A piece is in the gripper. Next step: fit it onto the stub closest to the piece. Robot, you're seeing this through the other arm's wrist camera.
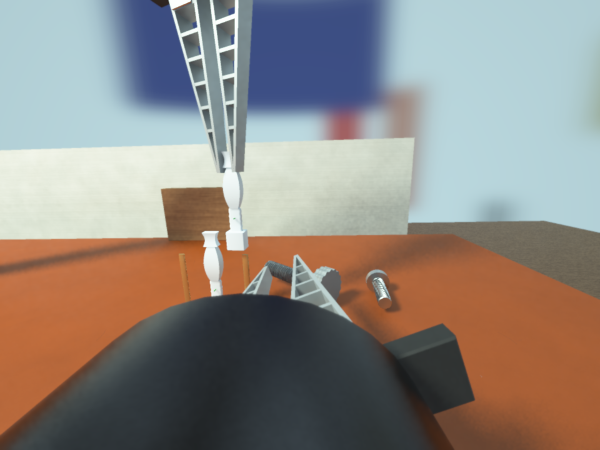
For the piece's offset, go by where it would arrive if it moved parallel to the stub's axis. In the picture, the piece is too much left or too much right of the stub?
Too much left
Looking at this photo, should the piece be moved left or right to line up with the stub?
It should be moved right.
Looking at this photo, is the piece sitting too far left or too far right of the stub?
It's sitting too far left.
